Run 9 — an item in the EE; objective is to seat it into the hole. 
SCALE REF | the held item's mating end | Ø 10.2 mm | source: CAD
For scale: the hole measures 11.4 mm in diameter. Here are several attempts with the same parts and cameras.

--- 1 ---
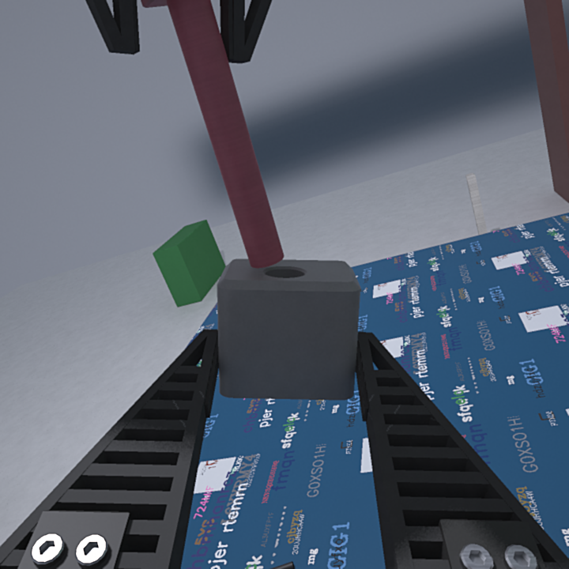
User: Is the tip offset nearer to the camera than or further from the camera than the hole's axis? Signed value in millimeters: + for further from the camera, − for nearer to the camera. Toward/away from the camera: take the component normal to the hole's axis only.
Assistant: 2.8
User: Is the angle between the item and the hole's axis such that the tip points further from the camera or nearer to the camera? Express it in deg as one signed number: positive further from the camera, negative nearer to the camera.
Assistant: 7
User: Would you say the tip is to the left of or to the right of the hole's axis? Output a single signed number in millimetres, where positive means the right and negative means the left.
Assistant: -5.1
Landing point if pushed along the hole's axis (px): (267, 269)
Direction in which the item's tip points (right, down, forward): [0.26, 0.88, 0.39]
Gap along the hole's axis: 2.6 mm

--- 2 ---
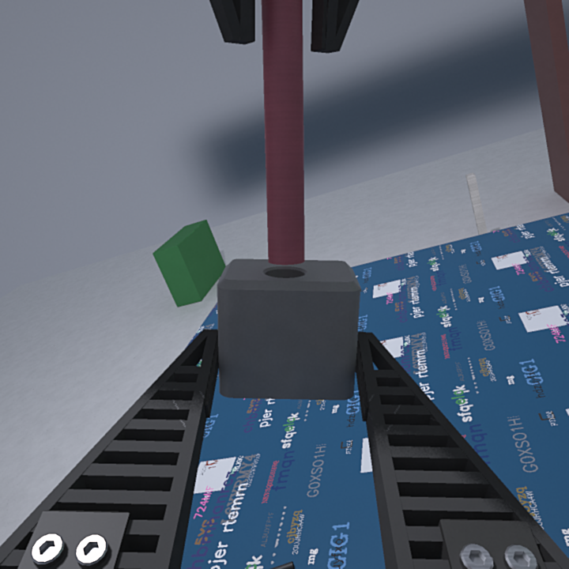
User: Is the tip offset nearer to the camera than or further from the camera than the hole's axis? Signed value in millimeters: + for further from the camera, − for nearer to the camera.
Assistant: -2.7
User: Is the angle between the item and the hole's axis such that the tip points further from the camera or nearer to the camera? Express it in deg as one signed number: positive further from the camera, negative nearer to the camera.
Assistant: -3
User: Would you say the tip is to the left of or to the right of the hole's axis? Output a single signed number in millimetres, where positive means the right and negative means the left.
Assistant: 0.4
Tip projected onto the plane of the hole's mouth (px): (286, 274)
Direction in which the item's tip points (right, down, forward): [0.02, 0.97, 0.24]
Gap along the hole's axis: 3.8 mm

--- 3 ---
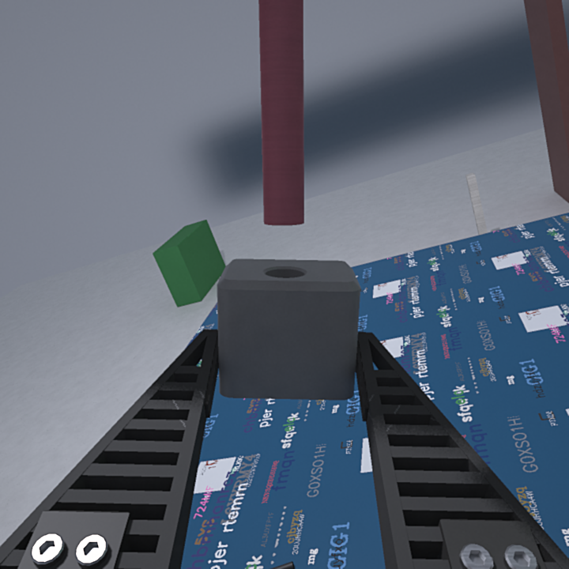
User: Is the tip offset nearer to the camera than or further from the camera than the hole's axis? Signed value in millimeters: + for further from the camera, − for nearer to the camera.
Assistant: -13.2
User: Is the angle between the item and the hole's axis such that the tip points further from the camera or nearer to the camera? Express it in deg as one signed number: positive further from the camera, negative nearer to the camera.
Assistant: -3
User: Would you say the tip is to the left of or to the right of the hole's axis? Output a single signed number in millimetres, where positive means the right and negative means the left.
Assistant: -0.5
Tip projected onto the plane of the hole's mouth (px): (283, 285)
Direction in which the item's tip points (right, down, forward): [0.01, 0.97, 0.24]
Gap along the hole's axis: 16.3 mm

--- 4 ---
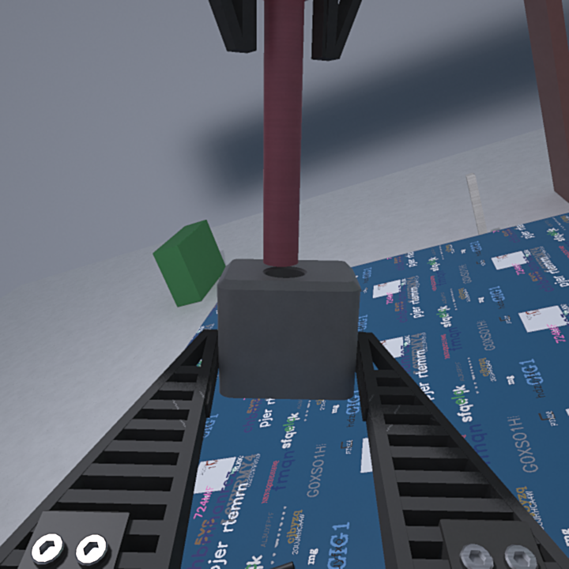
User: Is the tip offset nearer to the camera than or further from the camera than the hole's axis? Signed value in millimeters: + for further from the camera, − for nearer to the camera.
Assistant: 2.5
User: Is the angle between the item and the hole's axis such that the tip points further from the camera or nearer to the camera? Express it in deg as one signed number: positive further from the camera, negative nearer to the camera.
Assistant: 0
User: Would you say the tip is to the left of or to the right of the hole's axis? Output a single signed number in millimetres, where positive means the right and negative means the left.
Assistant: -1.3
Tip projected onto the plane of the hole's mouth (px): (280, 269)
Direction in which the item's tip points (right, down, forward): [-0.02, 0.96, 0.29]
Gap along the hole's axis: 2.2 mm

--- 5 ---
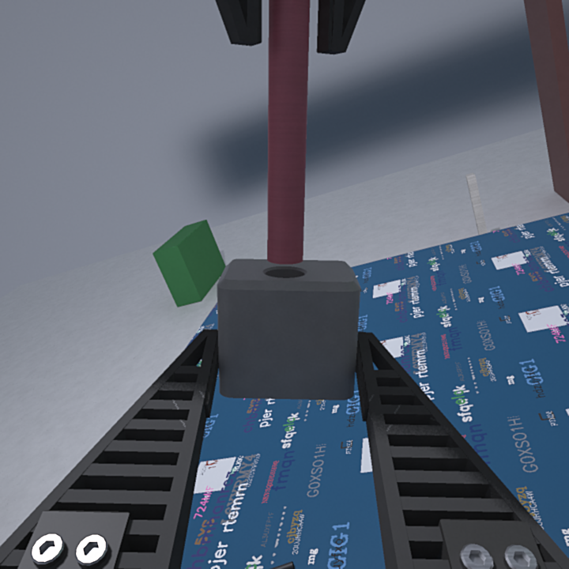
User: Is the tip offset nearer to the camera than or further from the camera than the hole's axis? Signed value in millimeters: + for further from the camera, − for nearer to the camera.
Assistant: 0.0
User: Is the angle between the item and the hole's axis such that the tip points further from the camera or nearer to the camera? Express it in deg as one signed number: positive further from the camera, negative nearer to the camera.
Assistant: 0
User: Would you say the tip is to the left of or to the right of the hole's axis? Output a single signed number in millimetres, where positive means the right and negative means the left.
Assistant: 0.0
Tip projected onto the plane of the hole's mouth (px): (284, 271)
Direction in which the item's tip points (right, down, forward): [-0.02, 0.96, 0.29]
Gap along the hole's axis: 3.5 mm

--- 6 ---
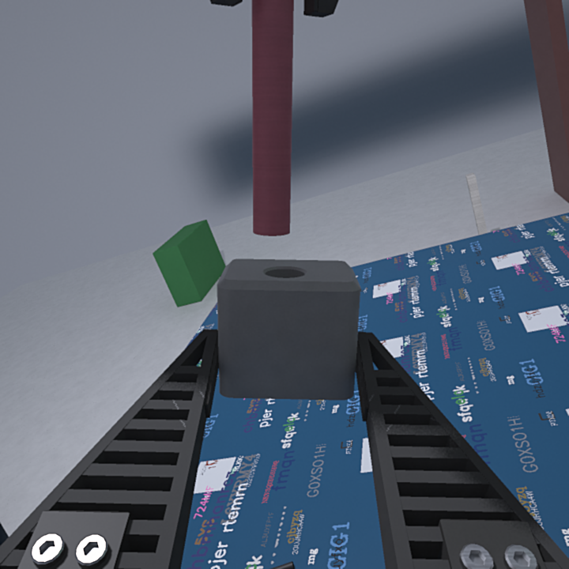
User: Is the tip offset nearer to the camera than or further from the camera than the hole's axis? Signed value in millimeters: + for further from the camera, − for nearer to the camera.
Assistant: -1.8
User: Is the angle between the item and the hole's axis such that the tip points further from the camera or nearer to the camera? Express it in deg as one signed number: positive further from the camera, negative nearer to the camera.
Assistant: 1
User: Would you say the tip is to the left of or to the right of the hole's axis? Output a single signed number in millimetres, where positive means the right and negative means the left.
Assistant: -3.9
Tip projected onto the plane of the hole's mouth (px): (271, 273)
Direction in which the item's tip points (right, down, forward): [-0.01, 0.95, 0.30]
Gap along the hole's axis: 11.8 mm

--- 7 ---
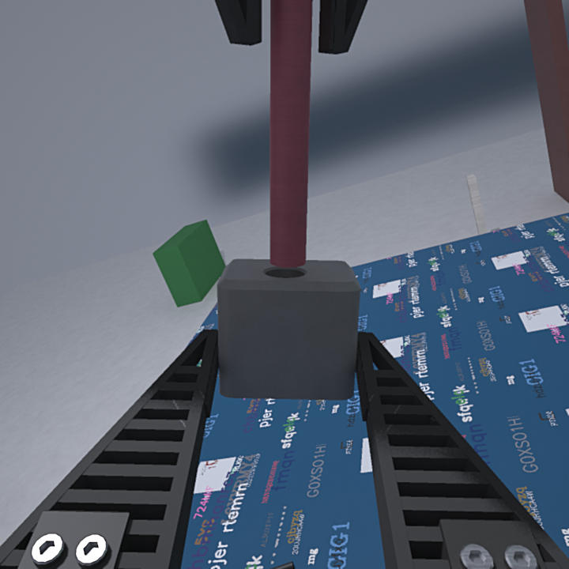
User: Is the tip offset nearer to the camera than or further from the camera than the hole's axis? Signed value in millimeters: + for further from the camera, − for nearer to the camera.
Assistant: -1.4
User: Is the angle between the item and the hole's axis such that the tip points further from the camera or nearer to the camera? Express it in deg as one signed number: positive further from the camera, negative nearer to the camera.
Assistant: 2
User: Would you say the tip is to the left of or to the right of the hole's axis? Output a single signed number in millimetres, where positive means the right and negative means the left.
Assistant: 0.8
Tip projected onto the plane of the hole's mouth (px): (287, 273)
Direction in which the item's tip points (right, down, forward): [-0.01, 0.95, 0.32]
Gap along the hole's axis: 3.2 mm
